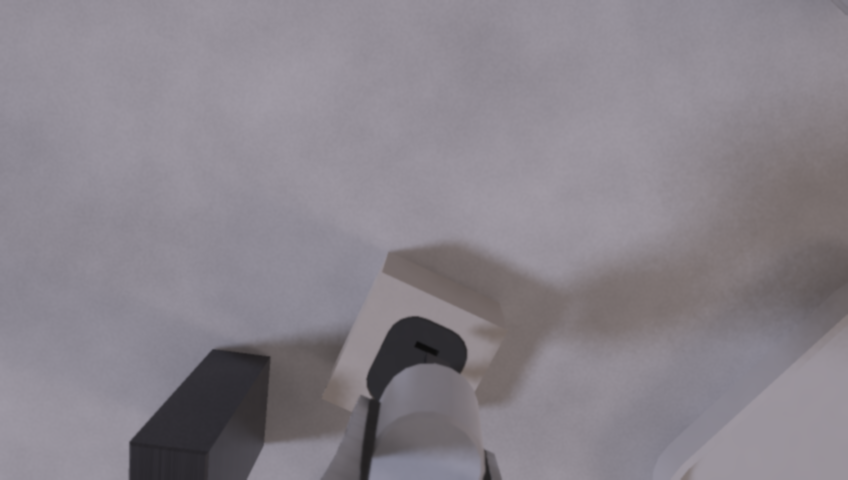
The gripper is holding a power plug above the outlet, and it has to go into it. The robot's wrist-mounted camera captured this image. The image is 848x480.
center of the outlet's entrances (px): (416, 368)
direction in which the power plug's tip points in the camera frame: [0.03, -0.20, 0.98]
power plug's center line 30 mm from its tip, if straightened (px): (423, 449)
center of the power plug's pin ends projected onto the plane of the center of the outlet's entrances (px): (426, 360)

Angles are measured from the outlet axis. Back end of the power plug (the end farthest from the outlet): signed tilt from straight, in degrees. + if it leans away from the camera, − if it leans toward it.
-2°

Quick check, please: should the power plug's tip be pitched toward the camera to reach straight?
Yes

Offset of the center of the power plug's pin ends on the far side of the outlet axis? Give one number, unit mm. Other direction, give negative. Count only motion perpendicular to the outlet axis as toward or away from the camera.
-3

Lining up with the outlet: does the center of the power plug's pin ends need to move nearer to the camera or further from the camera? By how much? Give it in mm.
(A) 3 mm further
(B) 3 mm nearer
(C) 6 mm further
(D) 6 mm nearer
A
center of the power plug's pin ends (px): (426, 381)
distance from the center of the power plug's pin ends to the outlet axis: 4 mm
